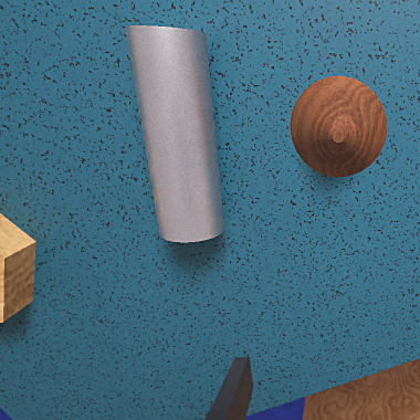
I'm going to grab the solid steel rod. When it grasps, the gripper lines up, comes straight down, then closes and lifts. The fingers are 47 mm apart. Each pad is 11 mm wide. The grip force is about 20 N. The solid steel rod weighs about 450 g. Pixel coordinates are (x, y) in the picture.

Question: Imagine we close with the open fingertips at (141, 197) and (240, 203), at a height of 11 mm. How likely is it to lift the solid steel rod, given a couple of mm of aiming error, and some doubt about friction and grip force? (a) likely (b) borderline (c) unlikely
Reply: a
